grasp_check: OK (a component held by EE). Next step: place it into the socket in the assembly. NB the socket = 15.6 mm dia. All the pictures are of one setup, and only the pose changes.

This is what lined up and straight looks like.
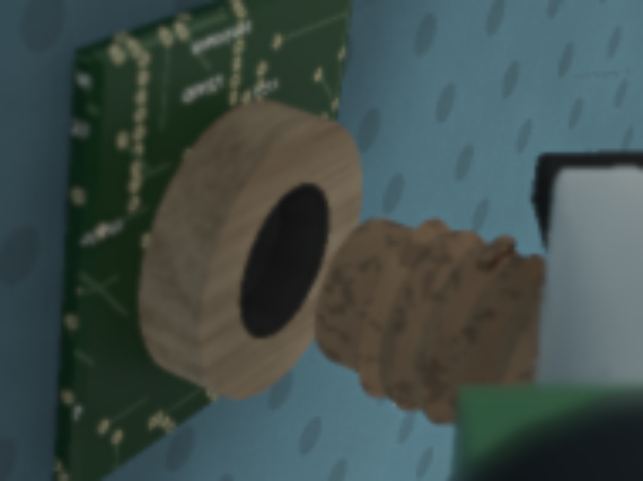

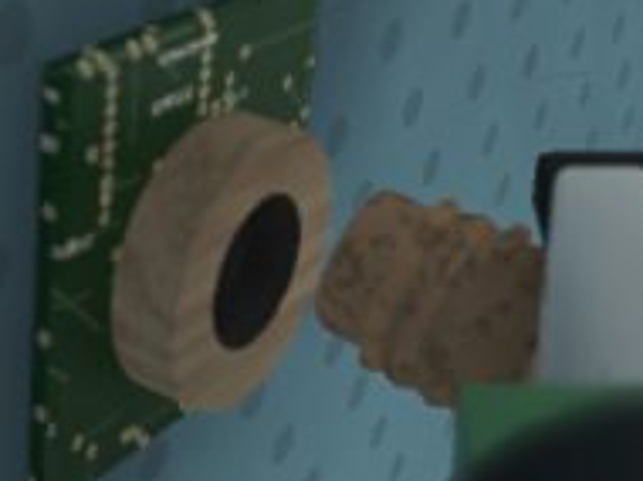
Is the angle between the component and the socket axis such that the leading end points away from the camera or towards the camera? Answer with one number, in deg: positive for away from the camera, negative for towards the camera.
-5
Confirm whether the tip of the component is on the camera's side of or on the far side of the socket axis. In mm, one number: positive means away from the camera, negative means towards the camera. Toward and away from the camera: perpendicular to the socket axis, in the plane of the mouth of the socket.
-1.3
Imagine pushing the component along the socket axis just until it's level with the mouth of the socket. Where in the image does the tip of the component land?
[268, 226]
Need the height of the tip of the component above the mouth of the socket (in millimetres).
9.2 mm

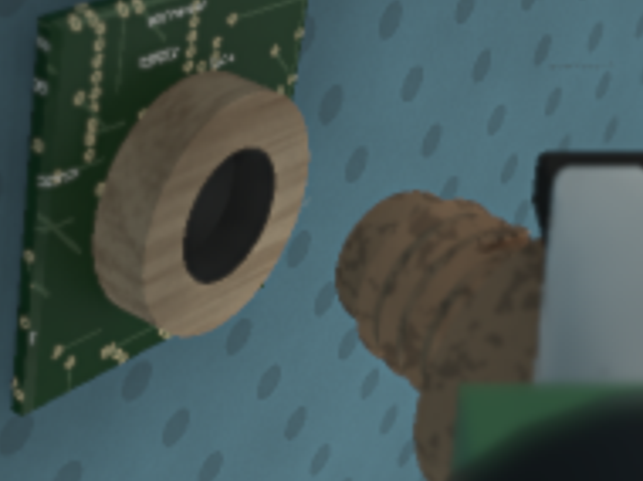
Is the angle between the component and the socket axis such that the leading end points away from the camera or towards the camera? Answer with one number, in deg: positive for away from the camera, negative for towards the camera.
15
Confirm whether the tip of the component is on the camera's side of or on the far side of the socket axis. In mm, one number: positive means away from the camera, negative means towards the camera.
-5.3
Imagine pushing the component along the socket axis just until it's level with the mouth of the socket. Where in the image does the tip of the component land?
[220, 175]
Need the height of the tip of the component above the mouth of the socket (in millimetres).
20.9 mm

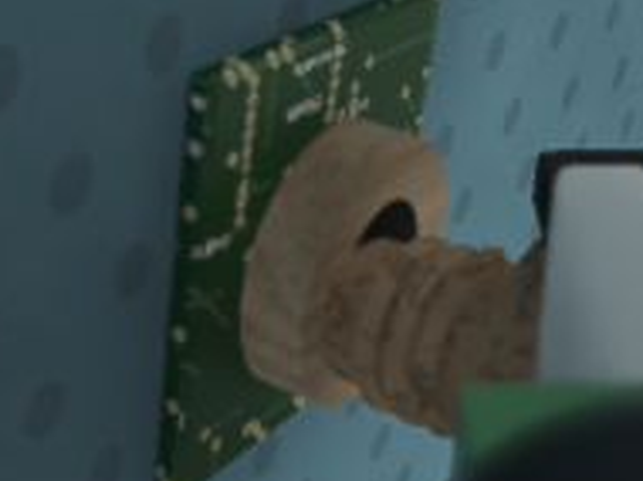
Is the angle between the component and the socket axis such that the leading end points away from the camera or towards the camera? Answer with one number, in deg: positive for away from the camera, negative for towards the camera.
12
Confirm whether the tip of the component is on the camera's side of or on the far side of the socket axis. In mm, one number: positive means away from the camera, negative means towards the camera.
-3.7
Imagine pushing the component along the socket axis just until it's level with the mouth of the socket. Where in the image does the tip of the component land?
[350, 303]
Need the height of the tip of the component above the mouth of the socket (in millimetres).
1.5 mm

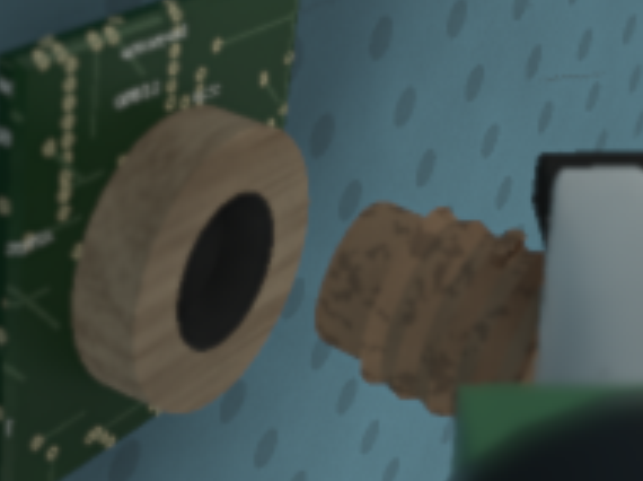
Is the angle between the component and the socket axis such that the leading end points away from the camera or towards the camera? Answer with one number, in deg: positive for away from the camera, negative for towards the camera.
-6
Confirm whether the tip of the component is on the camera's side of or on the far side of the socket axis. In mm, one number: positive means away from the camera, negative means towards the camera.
3.5
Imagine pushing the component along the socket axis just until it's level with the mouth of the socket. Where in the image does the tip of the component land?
[260, 235]
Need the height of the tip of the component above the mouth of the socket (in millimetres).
9.9 mm

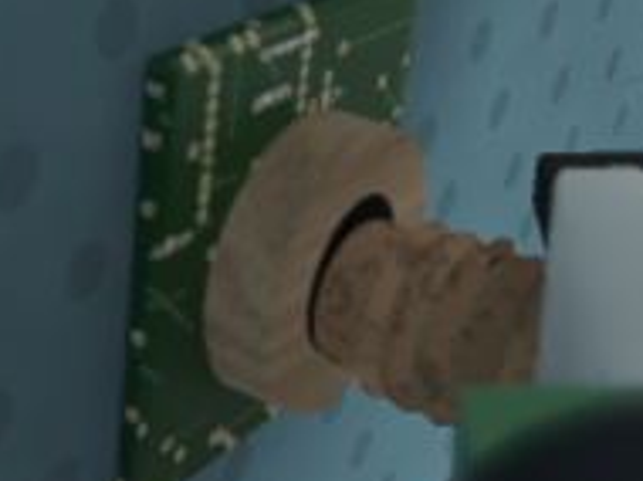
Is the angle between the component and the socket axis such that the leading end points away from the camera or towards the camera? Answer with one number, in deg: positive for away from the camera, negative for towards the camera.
1
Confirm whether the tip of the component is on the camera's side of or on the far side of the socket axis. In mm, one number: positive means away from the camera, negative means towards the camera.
0.9
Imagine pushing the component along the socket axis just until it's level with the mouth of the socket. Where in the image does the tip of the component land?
[350, 289]
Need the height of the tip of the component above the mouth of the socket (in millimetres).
0.3 mm

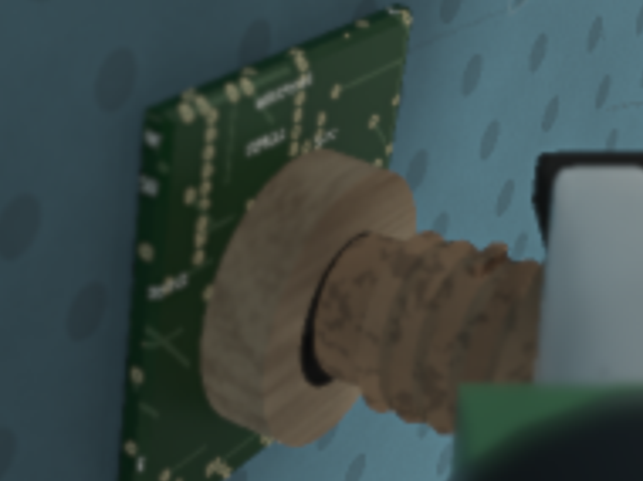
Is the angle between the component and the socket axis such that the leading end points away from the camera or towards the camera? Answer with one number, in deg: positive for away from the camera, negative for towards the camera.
4
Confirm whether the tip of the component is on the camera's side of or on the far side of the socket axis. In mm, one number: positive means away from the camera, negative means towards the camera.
-2.4
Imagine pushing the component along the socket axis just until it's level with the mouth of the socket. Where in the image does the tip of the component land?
[338, 298]
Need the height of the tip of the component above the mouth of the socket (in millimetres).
1.7 mm

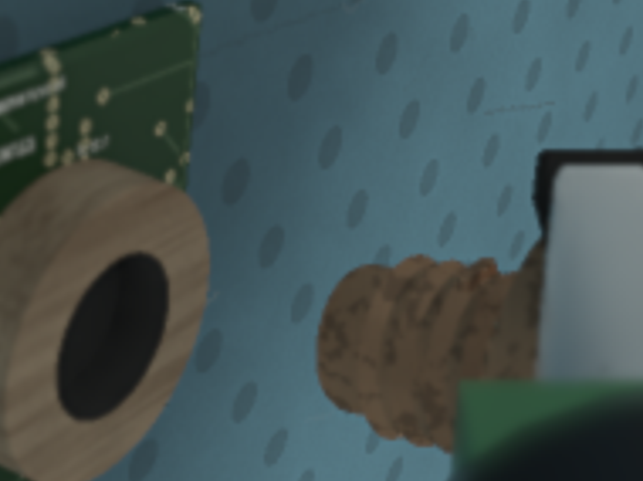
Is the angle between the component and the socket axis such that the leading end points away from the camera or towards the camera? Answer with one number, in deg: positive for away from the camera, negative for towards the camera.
9
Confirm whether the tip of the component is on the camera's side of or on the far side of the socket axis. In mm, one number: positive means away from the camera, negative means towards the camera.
19.9
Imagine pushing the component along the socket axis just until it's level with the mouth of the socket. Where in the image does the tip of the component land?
[248, 293]
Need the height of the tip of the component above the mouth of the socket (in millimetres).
12.1 mm
